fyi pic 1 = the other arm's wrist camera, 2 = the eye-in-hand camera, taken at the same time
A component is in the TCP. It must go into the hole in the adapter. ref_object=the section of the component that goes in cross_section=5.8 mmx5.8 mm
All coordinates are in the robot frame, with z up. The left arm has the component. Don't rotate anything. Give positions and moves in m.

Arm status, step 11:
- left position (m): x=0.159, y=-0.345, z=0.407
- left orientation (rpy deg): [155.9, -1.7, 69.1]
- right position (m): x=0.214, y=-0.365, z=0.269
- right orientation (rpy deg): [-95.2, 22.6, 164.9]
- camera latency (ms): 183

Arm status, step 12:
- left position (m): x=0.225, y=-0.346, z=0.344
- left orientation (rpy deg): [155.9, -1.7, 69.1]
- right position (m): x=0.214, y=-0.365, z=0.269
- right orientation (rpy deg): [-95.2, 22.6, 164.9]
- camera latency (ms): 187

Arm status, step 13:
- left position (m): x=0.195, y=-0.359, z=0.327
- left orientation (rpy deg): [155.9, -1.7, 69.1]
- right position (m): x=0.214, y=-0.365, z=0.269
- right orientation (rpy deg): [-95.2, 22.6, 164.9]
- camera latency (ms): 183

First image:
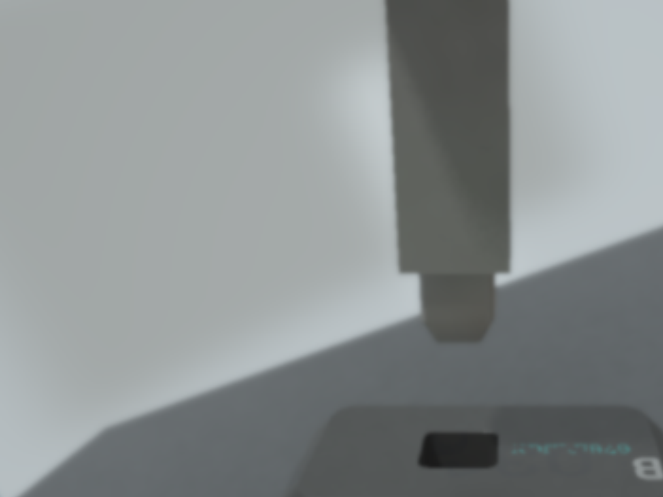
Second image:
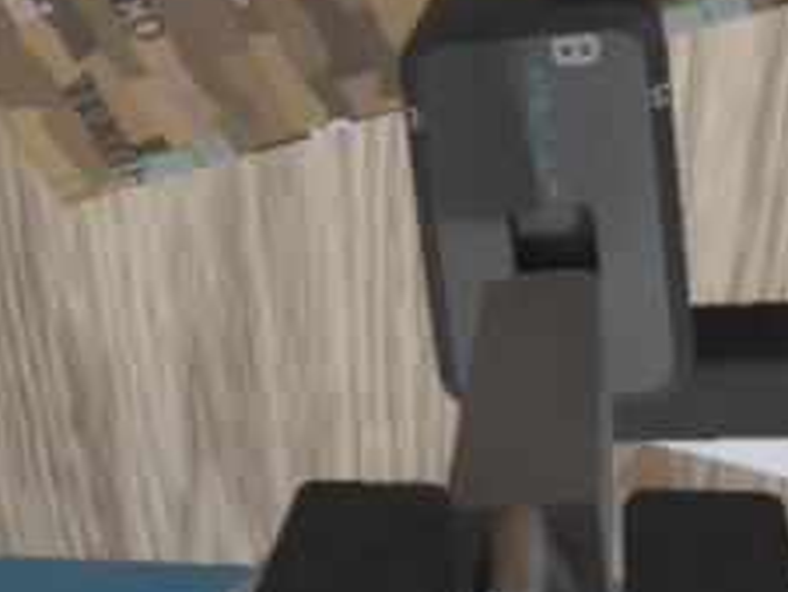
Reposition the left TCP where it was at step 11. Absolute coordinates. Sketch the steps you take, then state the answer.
Now at x=0.195, y=-0.359, z=0.327
Move by x=-0.036, y=0.014, z=0.080
x: 0.195 - 0.036 = 0.159
y: -0.359 + 0.014 = -0.345
z: 0.327 + 0.080 = 0.407
Answer: x=0.159, y=-0.345, z=0.407
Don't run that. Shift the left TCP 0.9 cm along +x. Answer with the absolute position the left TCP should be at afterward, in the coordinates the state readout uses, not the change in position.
x=0.204, y=-0.359, z=0.327
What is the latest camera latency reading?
183 ms
